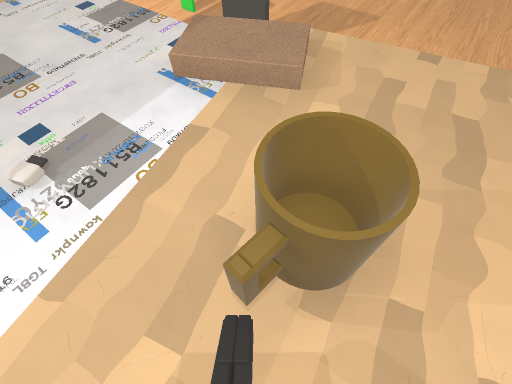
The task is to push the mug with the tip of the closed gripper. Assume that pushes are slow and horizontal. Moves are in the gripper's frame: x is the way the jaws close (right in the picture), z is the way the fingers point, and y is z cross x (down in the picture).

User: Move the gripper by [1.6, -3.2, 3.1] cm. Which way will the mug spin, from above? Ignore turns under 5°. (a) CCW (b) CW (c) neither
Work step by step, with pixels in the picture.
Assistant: The push goes from [238, 328] to [271, 239].
In the picture, it goes mostly up.
The center of mass is at [310, 219].
The push's line passes left of the center of mass.
Pushing up, left of the center of mass, turns it clockwise.
Answer: b

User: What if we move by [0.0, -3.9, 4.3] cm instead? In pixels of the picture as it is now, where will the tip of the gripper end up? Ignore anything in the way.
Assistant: [242, 219]

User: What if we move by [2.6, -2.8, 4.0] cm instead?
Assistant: [286, 239]

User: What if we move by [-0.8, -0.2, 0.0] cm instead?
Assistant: [221, 324]

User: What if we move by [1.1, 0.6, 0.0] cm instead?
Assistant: [261, 340]

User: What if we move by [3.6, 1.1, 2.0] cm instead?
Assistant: [308, 322]

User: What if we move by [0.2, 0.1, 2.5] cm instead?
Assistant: [245, 299]
